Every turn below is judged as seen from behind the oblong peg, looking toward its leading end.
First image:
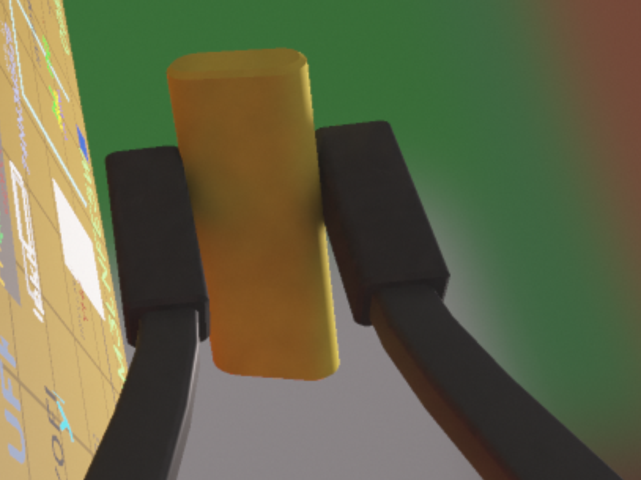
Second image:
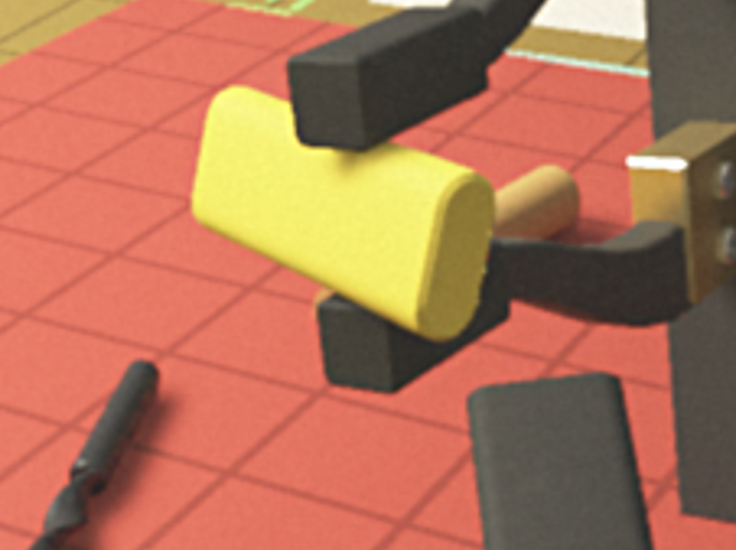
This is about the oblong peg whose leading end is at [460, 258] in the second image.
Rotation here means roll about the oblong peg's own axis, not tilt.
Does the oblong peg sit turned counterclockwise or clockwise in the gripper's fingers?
Counterclockwise
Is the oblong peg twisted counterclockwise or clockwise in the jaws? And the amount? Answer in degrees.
18.9 degrees counterclockwise
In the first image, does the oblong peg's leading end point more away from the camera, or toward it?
Toward
